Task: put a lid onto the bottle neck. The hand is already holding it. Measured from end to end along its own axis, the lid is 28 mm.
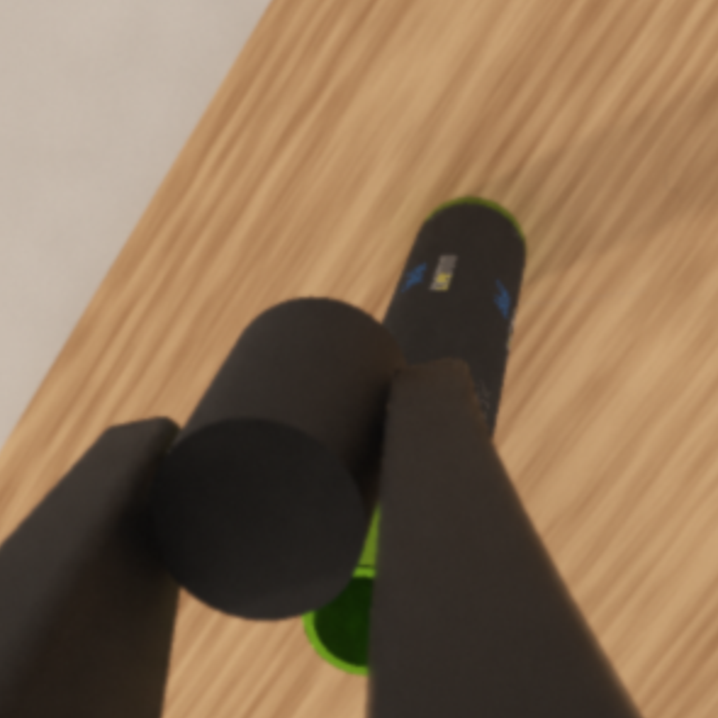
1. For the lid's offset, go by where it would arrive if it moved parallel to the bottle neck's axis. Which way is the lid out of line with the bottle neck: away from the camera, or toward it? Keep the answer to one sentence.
It is out of line toward the camera.

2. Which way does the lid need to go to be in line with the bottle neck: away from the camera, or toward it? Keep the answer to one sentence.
It needs to go away from the camera.

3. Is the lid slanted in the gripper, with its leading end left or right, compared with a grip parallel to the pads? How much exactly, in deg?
7° right
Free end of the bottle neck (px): [363, 622]
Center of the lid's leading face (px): [318, 383]
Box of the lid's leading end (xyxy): [228, 295, 410, 469]
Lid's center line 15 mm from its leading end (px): [287, 450]
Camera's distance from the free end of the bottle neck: 16.5 cm
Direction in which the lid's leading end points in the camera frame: [0.19, -0.31, 0.93]
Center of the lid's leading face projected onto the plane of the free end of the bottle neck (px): [321, 377]
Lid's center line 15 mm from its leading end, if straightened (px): [287, 450]
